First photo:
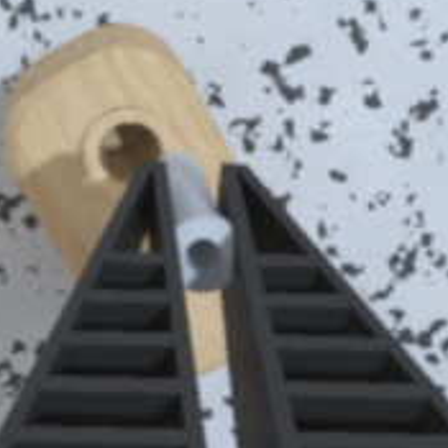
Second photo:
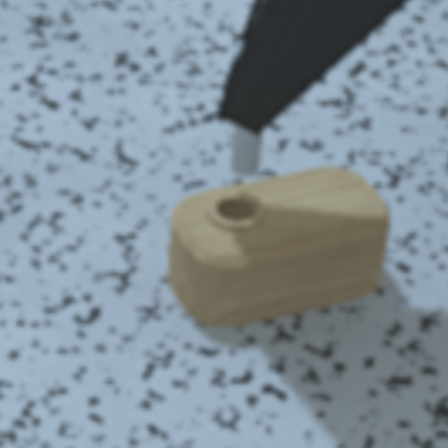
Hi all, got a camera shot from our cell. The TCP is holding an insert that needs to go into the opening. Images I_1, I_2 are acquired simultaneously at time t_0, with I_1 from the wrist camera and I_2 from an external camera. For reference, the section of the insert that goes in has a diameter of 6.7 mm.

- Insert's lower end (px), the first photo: (177,175)
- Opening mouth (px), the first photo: (129,153)
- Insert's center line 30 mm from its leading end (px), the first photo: (201,251)
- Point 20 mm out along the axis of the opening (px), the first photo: (139,197)
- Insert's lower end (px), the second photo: (245,168)
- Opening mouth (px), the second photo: (235,208)
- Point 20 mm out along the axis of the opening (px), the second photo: (242,136)
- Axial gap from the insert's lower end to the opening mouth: 7 mm
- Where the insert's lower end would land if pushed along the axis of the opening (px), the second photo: (242,193)
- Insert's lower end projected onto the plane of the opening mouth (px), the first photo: (173,160)

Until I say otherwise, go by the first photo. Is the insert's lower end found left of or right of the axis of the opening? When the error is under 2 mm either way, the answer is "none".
Right

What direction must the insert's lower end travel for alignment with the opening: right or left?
Left

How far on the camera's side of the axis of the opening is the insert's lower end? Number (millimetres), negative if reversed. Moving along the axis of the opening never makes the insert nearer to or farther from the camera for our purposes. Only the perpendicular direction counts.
-3
